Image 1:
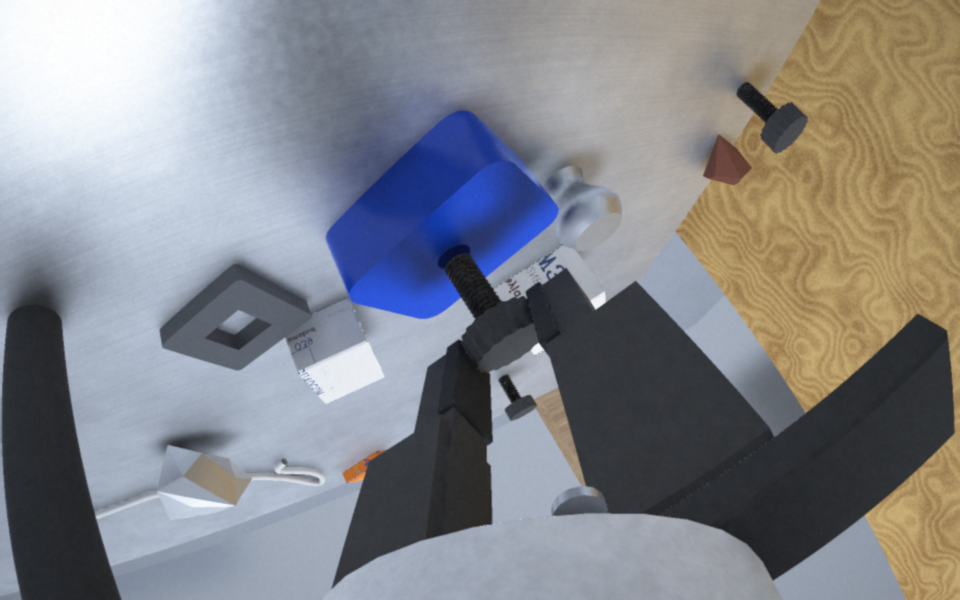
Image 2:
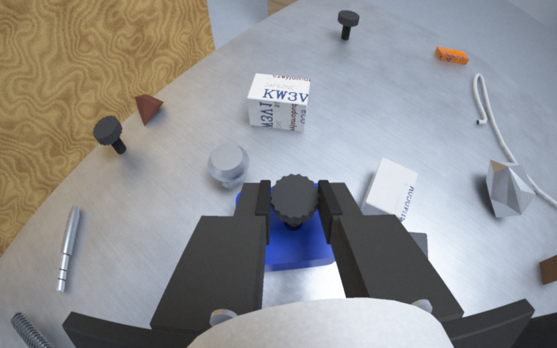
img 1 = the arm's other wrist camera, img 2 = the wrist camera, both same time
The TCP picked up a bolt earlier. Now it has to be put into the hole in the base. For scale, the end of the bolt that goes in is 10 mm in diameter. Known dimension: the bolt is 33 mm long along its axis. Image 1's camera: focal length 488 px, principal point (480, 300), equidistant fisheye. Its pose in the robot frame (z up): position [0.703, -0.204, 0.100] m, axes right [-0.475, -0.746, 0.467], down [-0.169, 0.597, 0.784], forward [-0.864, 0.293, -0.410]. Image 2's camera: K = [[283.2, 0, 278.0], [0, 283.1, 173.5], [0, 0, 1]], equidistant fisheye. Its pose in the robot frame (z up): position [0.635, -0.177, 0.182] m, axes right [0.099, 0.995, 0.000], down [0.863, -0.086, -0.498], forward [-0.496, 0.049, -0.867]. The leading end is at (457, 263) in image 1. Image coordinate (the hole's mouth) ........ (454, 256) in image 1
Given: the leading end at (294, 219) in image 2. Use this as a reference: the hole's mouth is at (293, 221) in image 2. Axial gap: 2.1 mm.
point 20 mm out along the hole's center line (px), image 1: (484, 307)
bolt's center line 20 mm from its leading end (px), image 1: (490, 312)
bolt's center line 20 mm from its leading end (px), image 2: (294, 205)
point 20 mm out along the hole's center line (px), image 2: (295, 208)
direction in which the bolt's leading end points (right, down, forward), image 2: [0.04, 0.50, 0.87]
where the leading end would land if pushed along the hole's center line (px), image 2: (293, 220)
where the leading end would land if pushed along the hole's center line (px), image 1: (454, 258)
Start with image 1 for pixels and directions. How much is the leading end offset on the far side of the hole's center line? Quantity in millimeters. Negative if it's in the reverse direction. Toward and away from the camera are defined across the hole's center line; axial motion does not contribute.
1
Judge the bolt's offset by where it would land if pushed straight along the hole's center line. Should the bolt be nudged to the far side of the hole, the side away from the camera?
No
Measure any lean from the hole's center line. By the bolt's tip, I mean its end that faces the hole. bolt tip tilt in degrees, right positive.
-2
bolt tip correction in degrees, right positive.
2
